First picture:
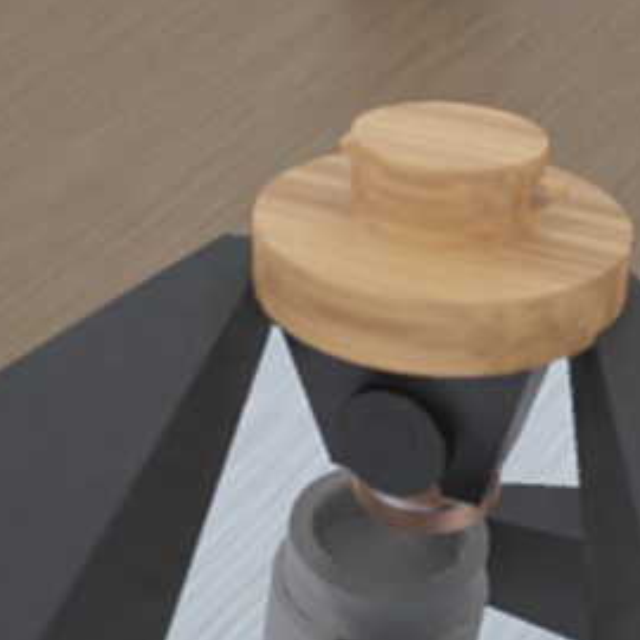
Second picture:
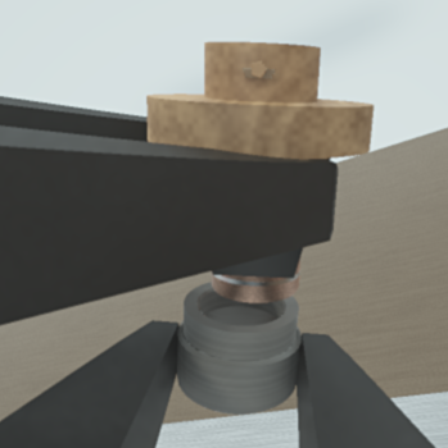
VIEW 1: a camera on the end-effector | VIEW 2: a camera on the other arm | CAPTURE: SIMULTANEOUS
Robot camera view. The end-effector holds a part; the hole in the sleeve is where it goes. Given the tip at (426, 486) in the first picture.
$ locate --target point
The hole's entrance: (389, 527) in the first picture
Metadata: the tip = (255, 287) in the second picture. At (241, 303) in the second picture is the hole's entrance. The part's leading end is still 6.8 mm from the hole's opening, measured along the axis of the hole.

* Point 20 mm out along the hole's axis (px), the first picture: (410, 415)
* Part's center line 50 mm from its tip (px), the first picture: (447, 176)
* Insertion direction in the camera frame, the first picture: [-0.18, 0.92, 0.35]
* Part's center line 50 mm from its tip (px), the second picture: (261, 75)
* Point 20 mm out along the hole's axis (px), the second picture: (245, 232)
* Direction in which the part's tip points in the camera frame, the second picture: [-0.04, 0.94, 0.35]
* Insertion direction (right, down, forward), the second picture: [-0.07, 0.90, 0.44]
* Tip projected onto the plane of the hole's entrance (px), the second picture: (253, 310)
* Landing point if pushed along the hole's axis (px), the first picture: (419, 522)
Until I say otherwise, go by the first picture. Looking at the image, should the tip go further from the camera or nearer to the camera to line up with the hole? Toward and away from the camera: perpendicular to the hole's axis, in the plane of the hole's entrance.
Nearer
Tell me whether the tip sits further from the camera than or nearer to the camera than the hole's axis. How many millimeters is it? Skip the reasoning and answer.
Further, 2 mm
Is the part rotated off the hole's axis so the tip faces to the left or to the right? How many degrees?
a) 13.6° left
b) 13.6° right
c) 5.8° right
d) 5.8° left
c
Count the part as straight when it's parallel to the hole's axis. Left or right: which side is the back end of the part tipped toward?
Left
